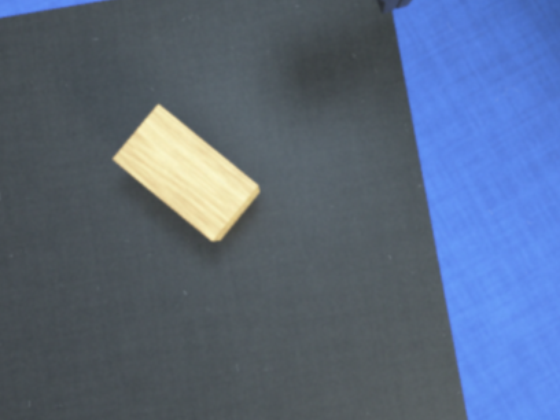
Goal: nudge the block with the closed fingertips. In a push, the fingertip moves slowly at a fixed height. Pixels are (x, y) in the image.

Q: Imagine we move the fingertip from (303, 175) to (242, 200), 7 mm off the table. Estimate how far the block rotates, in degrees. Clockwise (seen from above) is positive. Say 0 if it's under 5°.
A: 28
